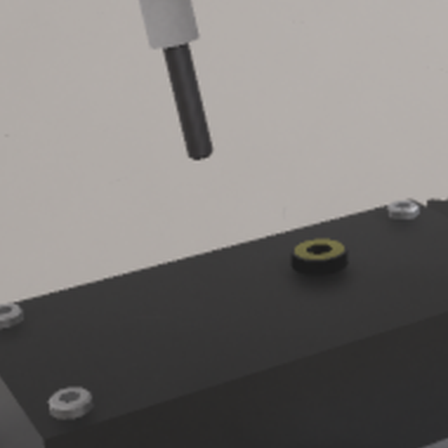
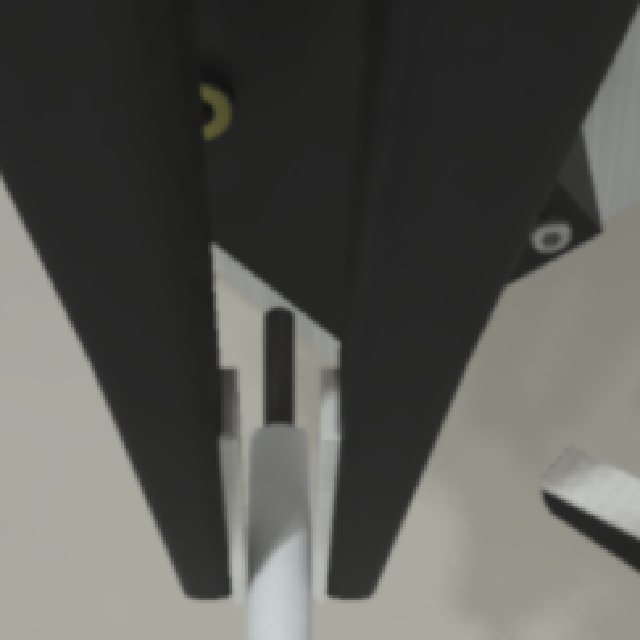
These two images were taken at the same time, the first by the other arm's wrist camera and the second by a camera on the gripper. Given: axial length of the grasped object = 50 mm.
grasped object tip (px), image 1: [201, 157]
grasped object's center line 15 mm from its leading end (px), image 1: [179, 61]
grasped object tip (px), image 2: [279, 312]
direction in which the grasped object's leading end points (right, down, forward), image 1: [0.19, 0.94, 0.30]
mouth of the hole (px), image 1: [319, 249]

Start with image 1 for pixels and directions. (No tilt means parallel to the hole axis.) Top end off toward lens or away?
away

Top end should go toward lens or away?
toward

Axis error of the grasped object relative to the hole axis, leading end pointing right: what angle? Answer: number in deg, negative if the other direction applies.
+8

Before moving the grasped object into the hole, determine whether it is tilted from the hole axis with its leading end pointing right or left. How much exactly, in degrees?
right, 8°
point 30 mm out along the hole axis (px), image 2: [196, 296]
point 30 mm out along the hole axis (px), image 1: [308, 70]
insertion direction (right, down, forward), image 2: [-0.02, -0.87, 0.49]
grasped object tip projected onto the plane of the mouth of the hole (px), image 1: [212, 270]
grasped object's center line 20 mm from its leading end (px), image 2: [279, 453]

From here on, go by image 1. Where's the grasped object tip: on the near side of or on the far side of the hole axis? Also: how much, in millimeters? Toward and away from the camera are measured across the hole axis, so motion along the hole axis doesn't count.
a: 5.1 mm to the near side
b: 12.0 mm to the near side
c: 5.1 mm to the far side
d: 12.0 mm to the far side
a

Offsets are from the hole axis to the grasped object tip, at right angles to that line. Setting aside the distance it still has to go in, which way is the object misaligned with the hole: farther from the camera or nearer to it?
Nearer

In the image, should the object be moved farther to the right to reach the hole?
Yes

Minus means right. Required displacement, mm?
-17.3 mm
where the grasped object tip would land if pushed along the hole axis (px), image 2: [275, 205]
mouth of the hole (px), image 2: [198, 113]
